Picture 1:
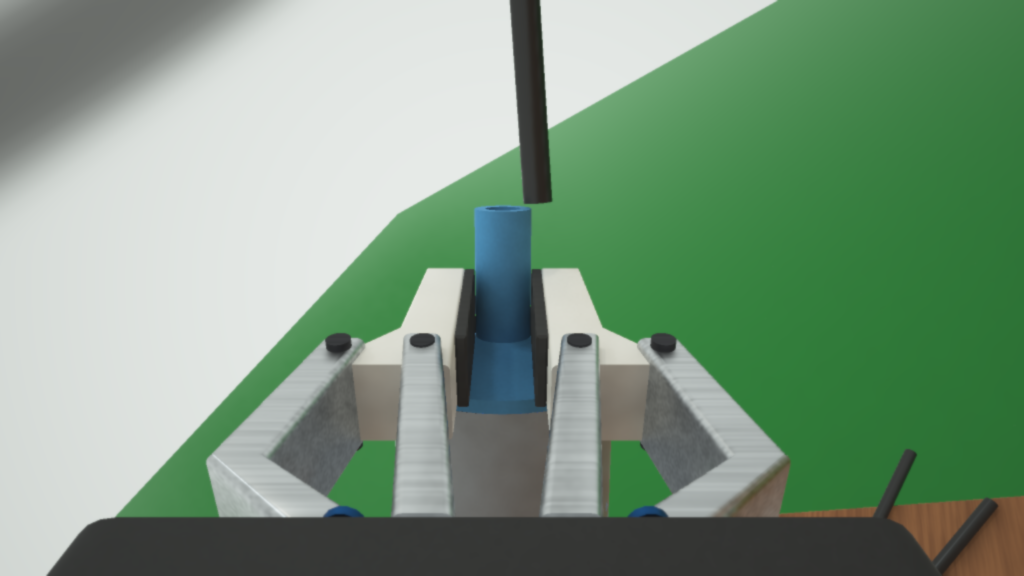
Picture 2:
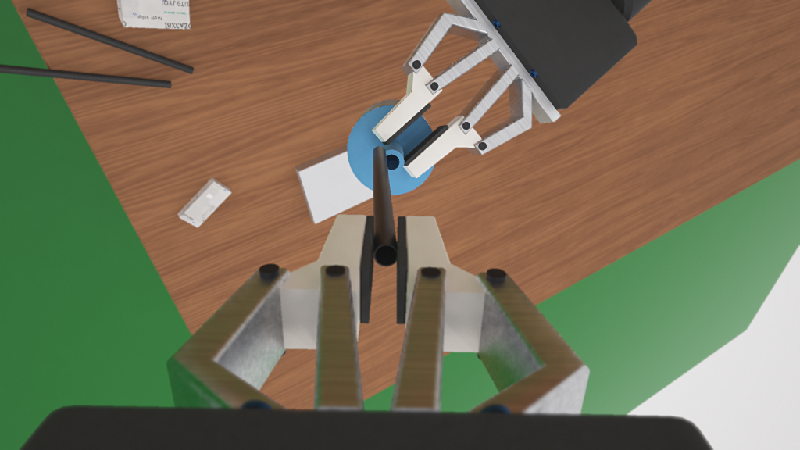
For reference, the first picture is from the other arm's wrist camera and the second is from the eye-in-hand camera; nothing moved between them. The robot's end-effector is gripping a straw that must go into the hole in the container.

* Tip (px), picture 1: (537, 202)
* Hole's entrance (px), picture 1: (502, 208)
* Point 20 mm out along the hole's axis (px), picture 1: (502, 121)
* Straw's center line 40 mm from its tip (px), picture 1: (526, 24)
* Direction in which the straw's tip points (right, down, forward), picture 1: [0.07, 0.98, 0.21]
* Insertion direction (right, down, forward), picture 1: [0.00, 0.98, 0.22]
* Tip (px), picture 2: (379, 152)
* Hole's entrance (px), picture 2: (391, 162)
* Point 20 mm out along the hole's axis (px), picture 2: (391, 169)
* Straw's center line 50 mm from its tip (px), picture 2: (380, 177)
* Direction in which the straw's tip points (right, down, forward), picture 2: [-0.05, -0.34, 0.94]
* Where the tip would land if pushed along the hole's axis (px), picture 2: (379, 152)
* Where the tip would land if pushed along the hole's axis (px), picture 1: (537, 207)
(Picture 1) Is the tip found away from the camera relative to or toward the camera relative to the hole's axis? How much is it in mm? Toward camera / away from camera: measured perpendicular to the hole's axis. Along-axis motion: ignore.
Away, 1.5 mm
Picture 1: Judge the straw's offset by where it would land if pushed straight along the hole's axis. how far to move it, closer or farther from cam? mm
closer, 1.5 mm
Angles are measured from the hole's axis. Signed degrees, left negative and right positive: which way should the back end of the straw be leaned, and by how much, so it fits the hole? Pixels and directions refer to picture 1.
+4°
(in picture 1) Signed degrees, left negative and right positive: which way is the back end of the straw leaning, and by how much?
-4°
